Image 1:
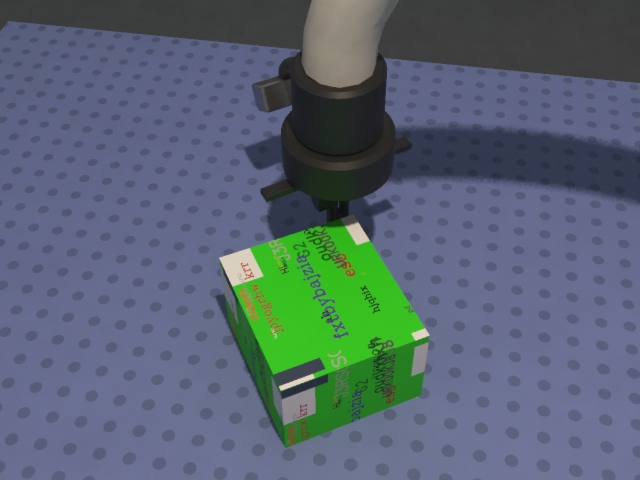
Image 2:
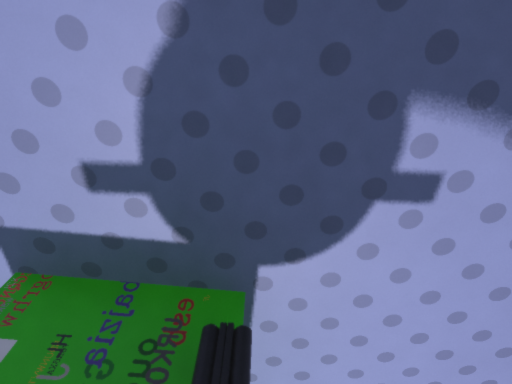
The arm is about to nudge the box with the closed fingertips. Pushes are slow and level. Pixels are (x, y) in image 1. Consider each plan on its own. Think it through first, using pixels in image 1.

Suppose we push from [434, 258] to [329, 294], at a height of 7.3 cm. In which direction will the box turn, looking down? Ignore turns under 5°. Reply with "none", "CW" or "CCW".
Center of mass: [320, 327]
Looking along the push, its line passes 0.2 cm right of the center of mass.
That leaves almost no lever to turn it.
Answer: none

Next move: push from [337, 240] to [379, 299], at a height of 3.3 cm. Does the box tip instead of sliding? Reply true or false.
Center of mass: [320, 327]
The push is 3.3 cm up, and the edge of the base is 7.2 cm past the center of mass.
Tipping takes table friction over about 2.2, and most tables have less.
Answer: false

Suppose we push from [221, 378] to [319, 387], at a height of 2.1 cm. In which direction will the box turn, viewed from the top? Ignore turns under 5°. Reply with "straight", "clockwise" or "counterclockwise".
Center of mass: [320, 327]
Looking along the push, its line passes 4.2 cm right of the center of mass.
Pushing on the right turns it counterclockwise.
Answer: counterclockwise

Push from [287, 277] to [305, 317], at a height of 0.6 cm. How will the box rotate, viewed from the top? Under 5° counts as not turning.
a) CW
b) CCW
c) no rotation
Center of mass: [320, 327]
The line of the push goes through the center of mass.
That leaves almost no lever to turn it.
Answer: c

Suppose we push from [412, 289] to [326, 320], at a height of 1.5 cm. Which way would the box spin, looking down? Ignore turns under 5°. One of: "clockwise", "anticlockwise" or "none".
Center of mass: [320, 327]
Looking along the push, its line passes 2.1 cm right of the center of mass.
Pushing on the right turns it counterclockwise.
Answer: anticlockwise

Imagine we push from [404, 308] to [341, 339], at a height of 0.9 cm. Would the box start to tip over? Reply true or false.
Center of mass: [320, 327]
The push is 0.9 cm up, and the edge of the base is 5.7 cm past the center of mass.
Tipping takes table friction over about 6.3, and most tables have less.
Answer: false

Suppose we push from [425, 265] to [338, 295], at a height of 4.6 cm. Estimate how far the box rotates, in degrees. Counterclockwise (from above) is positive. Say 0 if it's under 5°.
Center of mass: [320, 327]
Looking along the push, its line passes 1.7 cm right of the center of mass.
Pushing on the right turns it counterclockwise.
Answer: 11

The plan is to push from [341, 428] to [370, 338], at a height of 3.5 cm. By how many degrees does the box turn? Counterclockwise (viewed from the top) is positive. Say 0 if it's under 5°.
Center of mass: [320, 327]
Looking along the push, its line passes 3.8 cm right of the center of mass.
Pushing on the right turns it counterclockwise.
Answer: 22
